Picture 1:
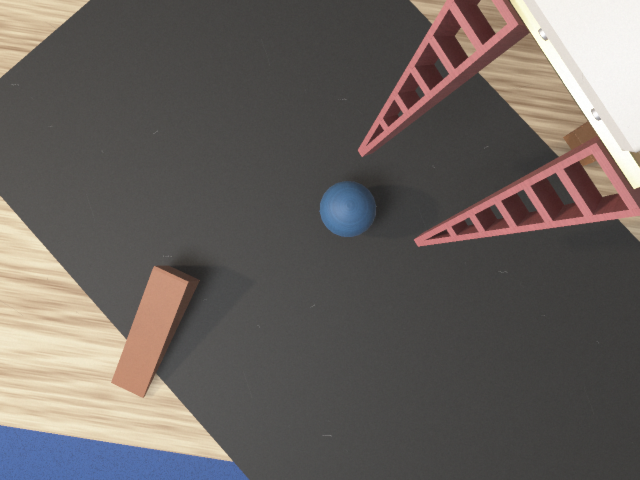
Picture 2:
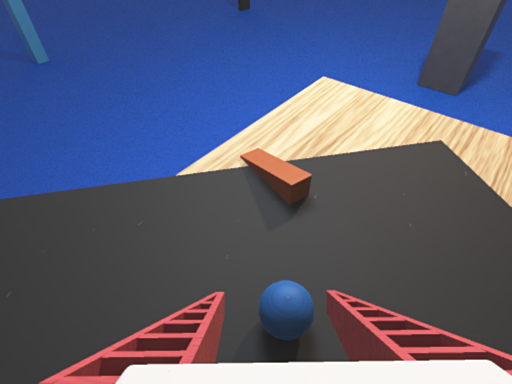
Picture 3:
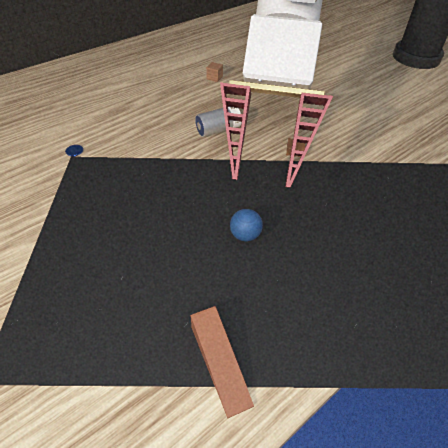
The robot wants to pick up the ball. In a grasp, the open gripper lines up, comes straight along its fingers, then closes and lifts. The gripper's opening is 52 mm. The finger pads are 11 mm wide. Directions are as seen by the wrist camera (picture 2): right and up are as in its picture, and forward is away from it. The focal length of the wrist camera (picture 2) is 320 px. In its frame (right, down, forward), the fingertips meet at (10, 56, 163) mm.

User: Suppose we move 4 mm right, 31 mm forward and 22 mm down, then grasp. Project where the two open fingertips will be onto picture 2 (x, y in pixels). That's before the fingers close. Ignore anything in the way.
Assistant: (235, 321) and (321, 320)

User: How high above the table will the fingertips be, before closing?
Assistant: 30 mm

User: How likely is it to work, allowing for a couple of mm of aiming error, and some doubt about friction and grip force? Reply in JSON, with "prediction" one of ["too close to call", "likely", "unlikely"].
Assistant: {"prediction": "unlikely"}

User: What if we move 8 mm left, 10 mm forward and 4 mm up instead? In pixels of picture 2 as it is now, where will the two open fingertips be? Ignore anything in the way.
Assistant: (212, 288) and (308, 286)

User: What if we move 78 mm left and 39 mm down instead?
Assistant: (72, 378) and (174, 377)

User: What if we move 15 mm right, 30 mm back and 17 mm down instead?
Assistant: (254, 368) and (379, 366)

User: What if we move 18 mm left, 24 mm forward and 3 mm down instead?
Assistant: (198, 294) and (286, 293)

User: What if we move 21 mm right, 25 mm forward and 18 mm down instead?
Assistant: (264, 318) and (353, 317)

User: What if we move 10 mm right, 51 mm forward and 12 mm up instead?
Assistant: (246, 258) and (323, 257)

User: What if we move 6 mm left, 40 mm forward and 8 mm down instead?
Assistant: (221, 293) and (303, 292)
